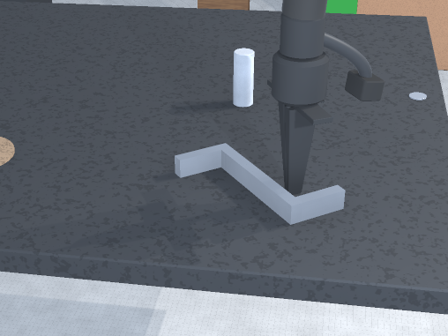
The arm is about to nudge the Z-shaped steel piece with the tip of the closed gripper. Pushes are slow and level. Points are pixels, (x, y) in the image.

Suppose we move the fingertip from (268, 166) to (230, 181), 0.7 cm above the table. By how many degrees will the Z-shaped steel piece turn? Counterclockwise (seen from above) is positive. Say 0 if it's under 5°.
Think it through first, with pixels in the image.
In the image, it goes mostly left.
The center of mass is at (256, 181). Projected to the push's height, it's at (255, 185).
The push's line passes above the center of mass.
Pushing left, above the center of mass, turns it counterclockwise.
Answer: 21
